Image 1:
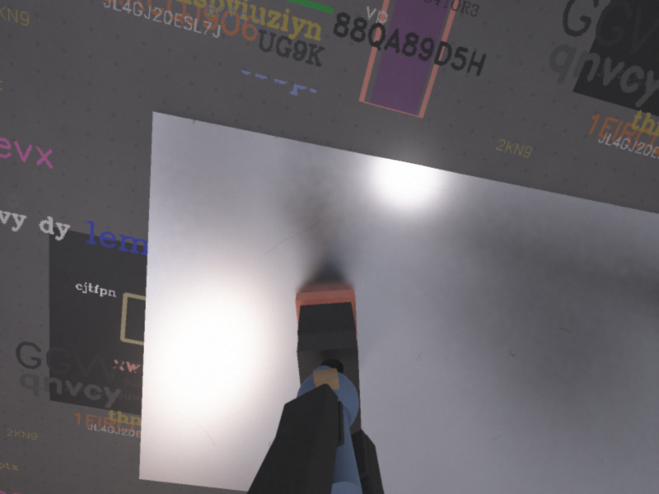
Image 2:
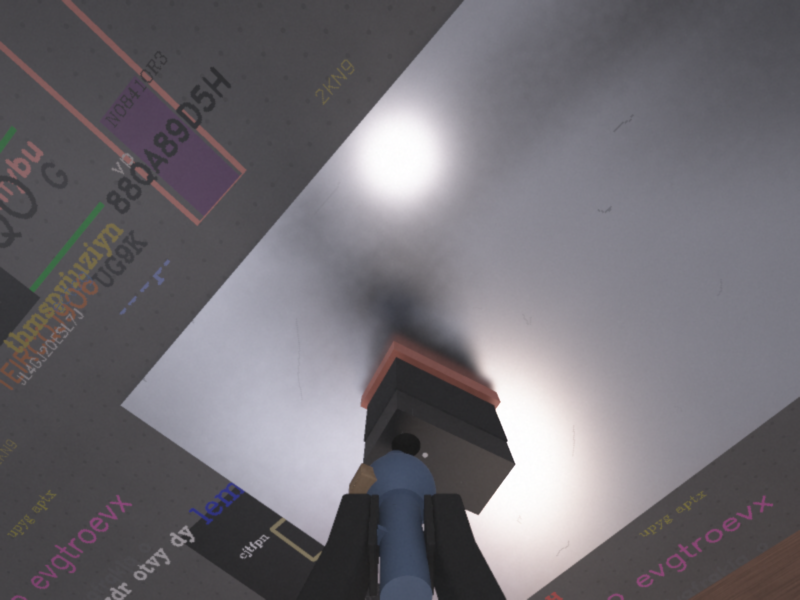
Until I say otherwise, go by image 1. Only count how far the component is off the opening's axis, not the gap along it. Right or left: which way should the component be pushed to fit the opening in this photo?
It should be pushed to the right.
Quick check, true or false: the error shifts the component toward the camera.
True
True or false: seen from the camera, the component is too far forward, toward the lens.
True
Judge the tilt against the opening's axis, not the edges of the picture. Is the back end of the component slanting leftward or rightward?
It slants rightward.
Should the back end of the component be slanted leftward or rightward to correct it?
It should be slanted leftward.
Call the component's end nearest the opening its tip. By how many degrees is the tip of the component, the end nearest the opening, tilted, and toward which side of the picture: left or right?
5° to the left
